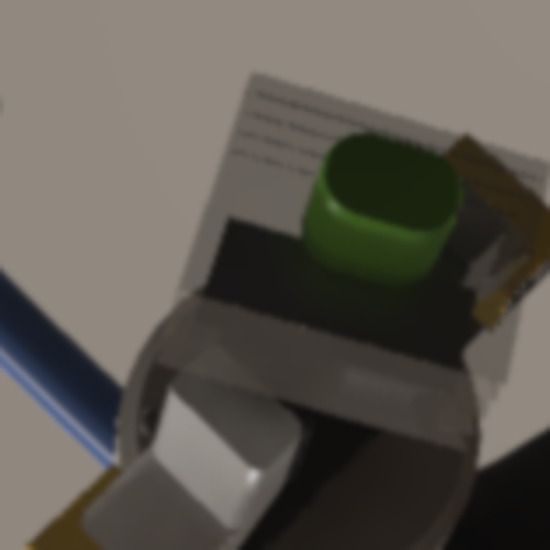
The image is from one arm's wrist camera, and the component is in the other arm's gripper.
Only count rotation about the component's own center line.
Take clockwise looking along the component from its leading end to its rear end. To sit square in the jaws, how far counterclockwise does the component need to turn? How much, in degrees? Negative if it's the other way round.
-29
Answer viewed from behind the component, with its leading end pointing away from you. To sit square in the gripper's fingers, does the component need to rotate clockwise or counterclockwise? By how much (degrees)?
Counterclockwise, 29°
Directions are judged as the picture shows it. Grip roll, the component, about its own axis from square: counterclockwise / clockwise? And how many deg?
Counterclockwise, 29°
